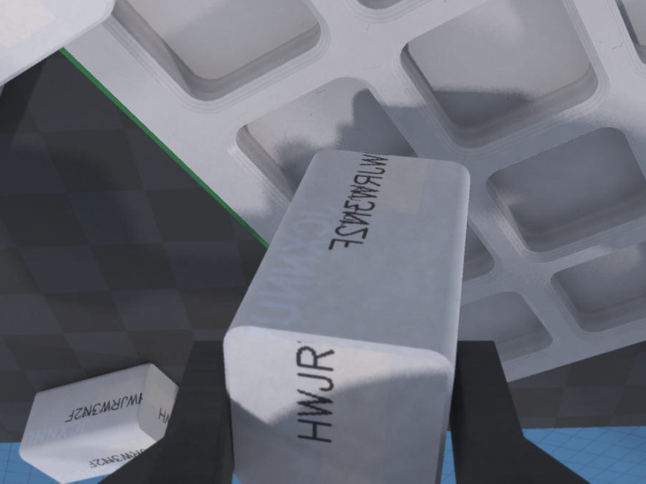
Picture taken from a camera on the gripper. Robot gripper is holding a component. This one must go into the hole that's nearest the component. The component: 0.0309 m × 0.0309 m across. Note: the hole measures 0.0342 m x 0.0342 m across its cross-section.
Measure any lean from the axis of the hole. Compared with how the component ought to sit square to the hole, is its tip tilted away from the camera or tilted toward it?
Away from the camera

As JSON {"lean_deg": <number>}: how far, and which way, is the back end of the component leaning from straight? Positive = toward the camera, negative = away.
{"lean_deg": 17}

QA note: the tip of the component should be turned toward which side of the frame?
Left

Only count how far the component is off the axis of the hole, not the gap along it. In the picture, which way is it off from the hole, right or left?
right

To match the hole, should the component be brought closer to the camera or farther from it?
Farther

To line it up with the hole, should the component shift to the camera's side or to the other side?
the other side

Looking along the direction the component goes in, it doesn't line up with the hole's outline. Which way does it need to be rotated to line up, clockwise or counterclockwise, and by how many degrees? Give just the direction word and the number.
counterclockwise 32
